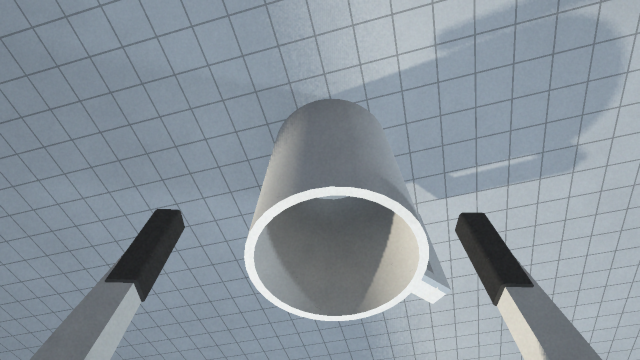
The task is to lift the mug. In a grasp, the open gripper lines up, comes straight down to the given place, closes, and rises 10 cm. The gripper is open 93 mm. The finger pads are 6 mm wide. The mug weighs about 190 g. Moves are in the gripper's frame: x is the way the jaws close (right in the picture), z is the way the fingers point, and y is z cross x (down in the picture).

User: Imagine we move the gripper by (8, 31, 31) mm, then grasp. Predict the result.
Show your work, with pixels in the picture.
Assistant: Open fingertips: (237, 230) and (436, 232)
Their height above the table: 61 mm
Way in: clear.
The fingers overlap it by 30 mm from their tips.
Width at the pads: 66 mm
Once gripped, the pads press on it about 10° from head-on.
Weight: about 190 g
Center of mass: (342, 195), 7 mm horizontally from the middle of where it's gripped
The pads can hold that.
Answer: It's held firmly, and lifts cleanly.

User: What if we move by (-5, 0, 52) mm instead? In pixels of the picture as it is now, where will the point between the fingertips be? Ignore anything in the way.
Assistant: (309, 151)

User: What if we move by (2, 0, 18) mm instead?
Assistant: (326, 192)

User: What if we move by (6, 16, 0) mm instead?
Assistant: (336, 254)

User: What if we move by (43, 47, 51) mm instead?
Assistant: (398, 230)
